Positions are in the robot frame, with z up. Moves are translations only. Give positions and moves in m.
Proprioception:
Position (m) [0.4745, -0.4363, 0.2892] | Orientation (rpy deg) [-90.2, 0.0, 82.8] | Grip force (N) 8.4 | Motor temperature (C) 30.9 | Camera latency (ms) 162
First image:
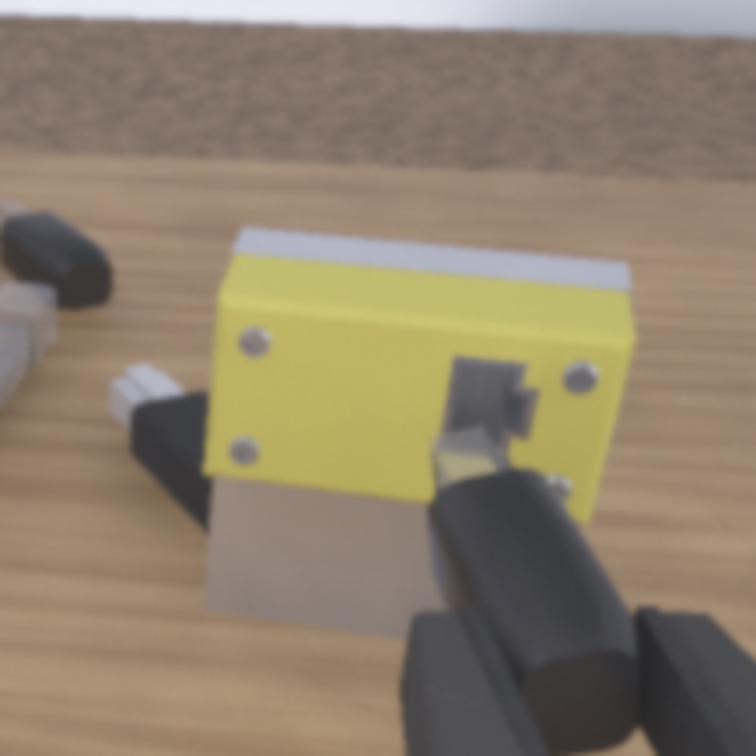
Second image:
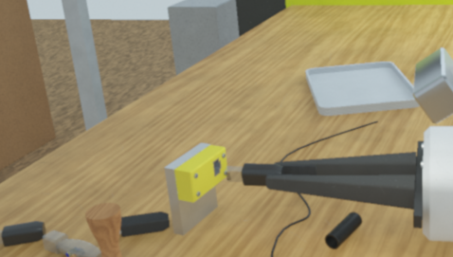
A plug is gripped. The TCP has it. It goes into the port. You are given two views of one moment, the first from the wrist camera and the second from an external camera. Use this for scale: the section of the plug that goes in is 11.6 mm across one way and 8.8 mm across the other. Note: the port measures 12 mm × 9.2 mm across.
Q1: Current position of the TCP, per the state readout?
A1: [0.4745, -0.4363, 0.2892]

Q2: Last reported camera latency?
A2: 162 ms
